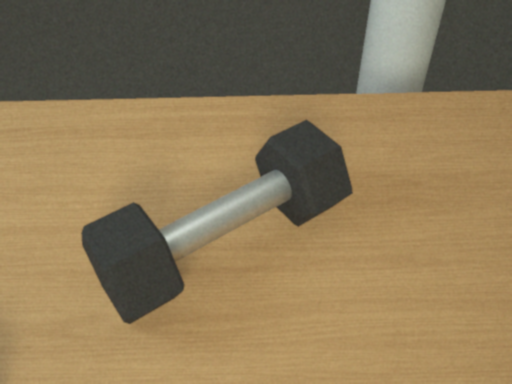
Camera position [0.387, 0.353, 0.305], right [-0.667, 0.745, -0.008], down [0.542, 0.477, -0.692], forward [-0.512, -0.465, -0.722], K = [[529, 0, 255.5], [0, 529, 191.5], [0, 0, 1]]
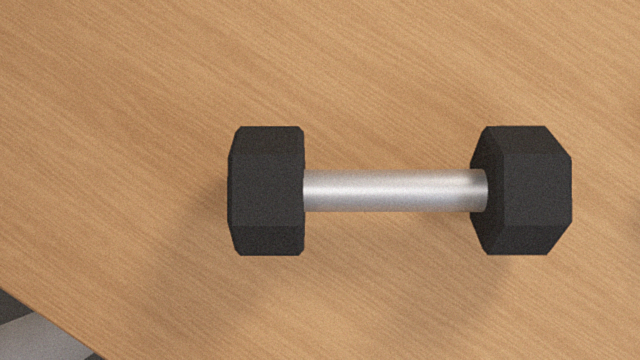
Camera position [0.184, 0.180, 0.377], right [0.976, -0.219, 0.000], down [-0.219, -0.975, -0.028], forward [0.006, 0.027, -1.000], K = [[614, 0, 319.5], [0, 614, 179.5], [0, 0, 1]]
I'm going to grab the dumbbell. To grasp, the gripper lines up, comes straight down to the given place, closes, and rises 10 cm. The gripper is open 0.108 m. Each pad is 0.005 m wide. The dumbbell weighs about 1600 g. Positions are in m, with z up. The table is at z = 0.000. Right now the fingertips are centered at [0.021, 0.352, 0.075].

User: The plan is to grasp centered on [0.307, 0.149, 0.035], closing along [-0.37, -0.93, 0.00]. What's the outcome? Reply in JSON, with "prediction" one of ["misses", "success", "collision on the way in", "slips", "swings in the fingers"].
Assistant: {"prediction": "slips"}
